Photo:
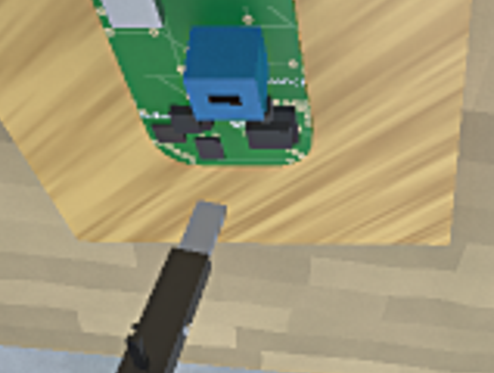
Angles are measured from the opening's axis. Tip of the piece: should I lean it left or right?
Left.
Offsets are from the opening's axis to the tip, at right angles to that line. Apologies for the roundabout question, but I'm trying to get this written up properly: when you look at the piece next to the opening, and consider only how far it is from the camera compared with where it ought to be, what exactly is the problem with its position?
It's too far from the camera
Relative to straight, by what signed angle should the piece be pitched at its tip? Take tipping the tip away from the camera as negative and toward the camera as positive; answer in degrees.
+3°
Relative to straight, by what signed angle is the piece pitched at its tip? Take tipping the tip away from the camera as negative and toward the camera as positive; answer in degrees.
-3°
